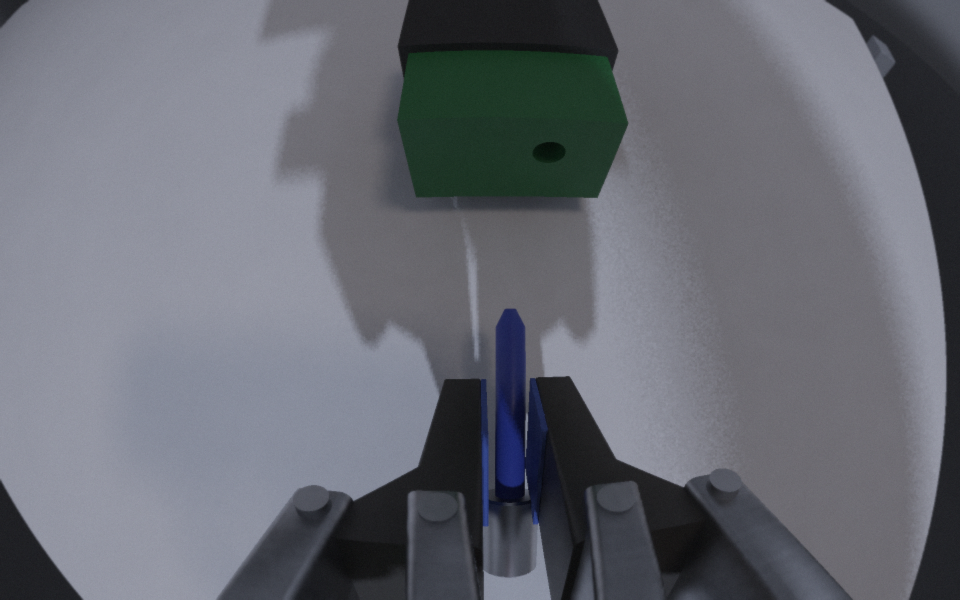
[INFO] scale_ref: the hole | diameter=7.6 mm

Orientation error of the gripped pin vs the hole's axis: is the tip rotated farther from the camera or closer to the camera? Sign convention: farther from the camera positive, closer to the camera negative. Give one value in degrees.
-10
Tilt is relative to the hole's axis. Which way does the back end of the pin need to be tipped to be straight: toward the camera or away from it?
The back end needs to be tipped toward the camera.
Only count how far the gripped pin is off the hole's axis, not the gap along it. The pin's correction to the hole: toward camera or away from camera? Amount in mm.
Toward camera, 3.9 mm.
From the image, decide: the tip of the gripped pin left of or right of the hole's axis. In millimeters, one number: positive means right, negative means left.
-10.5
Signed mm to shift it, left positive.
-10.5 mm
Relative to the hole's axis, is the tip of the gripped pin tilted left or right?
Right
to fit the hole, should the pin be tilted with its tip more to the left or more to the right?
left
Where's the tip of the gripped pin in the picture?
(510, 309)
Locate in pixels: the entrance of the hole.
(549, 152)
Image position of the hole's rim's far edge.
(549, 162)
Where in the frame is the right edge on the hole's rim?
(565, 151)
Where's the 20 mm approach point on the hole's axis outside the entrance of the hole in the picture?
(557, 228)
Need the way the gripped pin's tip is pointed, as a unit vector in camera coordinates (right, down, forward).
[0.00, -0.99, 0.16]
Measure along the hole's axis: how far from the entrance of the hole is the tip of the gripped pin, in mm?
35.1 mm
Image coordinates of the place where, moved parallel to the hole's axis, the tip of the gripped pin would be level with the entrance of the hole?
(504, 166)
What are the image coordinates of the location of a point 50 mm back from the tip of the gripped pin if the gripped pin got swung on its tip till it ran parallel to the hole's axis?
(514, 567)
